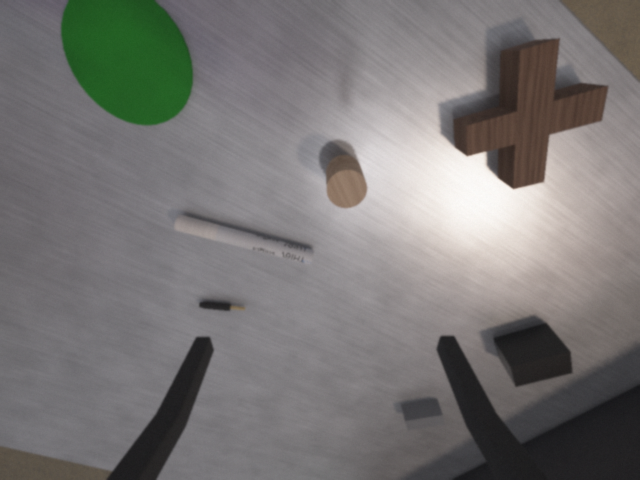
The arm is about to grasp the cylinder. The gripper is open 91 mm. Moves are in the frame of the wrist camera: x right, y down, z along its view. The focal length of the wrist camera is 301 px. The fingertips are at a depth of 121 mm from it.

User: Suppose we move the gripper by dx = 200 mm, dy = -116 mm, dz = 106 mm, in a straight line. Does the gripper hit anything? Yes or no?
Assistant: No

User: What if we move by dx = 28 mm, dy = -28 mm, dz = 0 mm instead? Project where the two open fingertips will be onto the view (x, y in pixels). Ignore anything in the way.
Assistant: [280, 274] and [506, 272]

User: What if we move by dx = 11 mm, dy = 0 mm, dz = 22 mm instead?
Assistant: [251, 328] and [443, 327]

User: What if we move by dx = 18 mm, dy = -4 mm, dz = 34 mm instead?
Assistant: [270, 313] and [446, 313]

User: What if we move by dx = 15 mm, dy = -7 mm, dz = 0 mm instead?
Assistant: [250, 326] and [476, 325]
